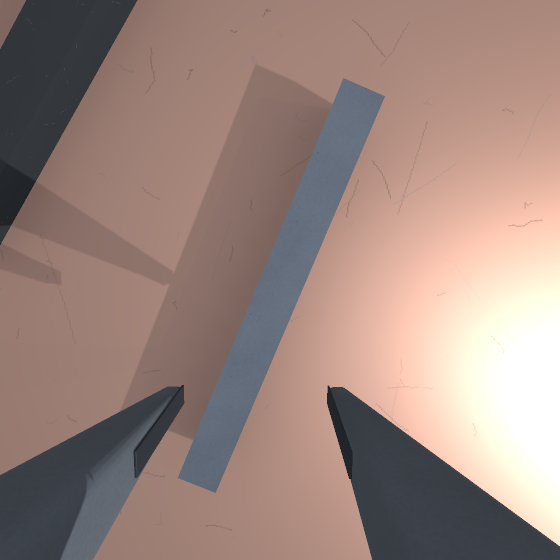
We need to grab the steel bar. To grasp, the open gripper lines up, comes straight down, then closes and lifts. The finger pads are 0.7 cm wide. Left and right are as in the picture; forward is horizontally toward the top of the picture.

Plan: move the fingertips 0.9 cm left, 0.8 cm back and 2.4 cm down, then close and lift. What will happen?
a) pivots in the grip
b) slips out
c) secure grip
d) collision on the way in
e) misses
e
